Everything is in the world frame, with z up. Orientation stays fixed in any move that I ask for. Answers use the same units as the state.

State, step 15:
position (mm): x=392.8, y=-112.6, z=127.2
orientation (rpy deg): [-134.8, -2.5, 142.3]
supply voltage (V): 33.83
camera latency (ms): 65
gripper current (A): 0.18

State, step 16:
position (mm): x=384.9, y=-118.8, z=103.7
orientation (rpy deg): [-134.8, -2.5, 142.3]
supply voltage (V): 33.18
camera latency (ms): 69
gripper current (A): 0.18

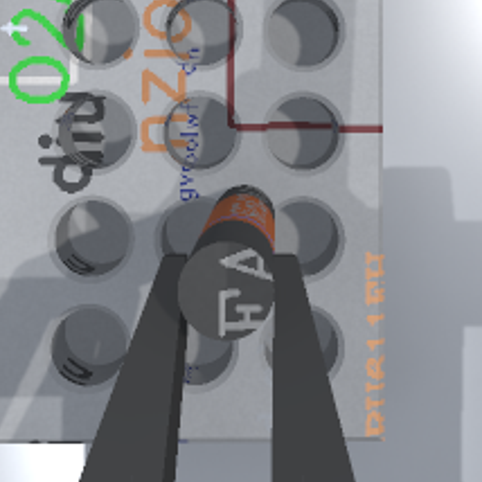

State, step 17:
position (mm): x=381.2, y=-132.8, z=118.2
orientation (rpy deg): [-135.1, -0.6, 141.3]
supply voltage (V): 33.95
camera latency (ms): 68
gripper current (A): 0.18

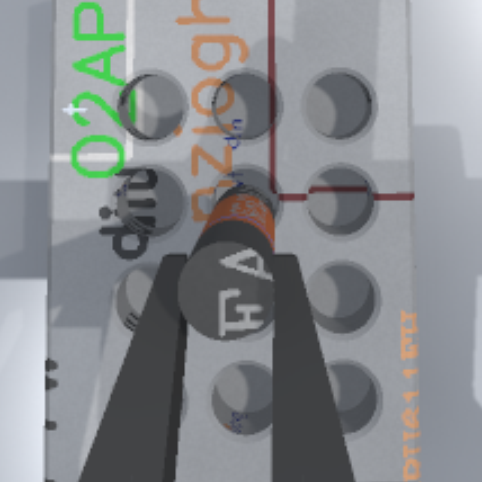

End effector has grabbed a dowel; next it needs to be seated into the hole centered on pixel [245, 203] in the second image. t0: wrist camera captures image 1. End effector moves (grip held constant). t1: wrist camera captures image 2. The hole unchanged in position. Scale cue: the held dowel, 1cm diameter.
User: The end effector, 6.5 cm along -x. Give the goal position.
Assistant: x=316.2, y=-132.8, z=118.2
